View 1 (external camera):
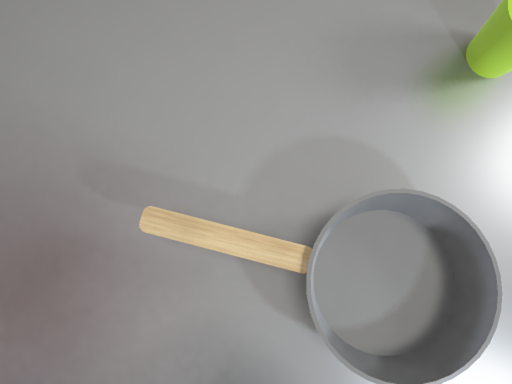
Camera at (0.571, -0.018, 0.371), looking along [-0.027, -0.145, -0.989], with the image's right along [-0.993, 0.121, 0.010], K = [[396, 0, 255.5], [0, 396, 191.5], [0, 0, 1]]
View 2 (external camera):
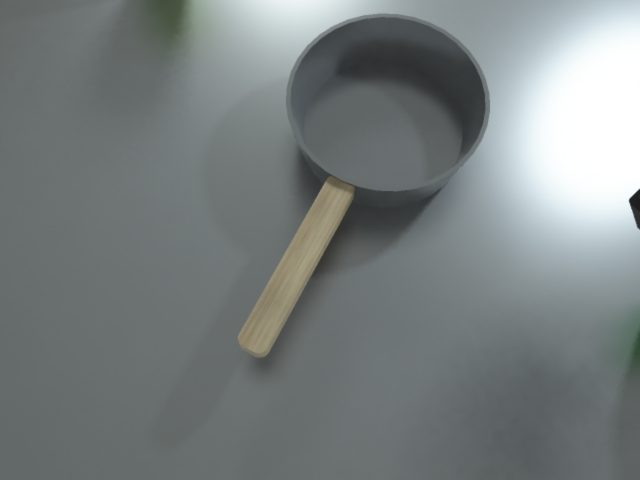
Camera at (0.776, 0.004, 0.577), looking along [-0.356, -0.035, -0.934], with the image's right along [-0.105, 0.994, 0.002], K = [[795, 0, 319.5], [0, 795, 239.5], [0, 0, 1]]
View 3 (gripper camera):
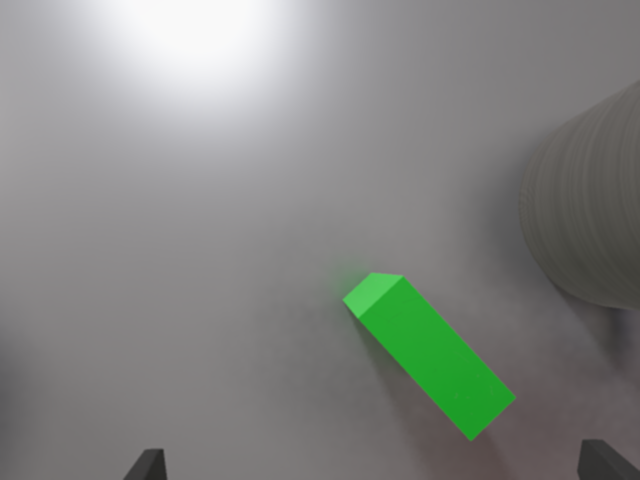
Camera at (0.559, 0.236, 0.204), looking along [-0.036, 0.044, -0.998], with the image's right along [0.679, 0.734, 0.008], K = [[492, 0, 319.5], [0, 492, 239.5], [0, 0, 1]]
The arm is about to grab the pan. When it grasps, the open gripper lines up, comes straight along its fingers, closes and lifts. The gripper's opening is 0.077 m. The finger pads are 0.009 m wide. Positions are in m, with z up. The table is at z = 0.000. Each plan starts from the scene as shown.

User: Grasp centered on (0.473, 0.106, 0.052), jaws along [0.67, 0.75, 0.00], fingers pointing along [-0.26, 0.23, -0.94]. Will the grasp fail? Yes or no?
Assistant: Yes

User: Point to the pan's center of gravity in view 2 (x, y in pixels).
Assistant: (379, 129)

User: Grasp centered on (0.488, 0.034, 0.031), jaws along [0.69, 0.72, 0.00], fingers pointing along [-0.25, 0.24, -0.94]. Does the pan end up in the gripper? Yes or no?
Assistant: No
